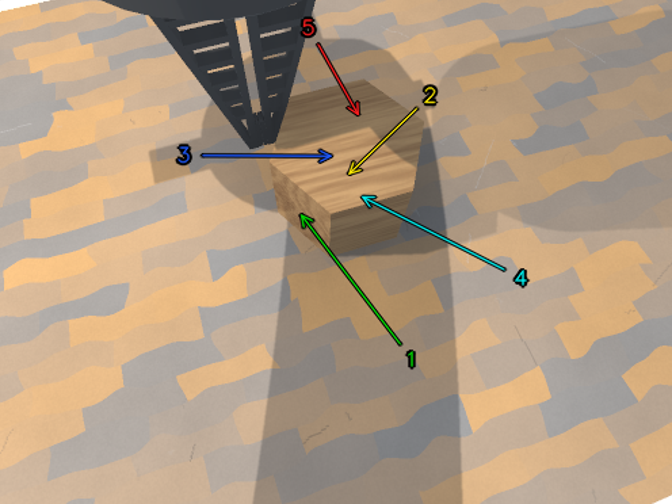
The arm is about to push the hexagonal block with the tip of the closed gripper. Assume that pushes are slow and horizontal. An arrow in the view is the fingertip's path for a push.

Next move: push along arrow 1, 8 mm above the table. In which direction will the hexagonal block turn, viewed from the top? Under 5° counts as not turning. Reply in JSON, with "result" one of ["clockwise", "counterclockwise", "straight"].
{"result": "clockwise"}
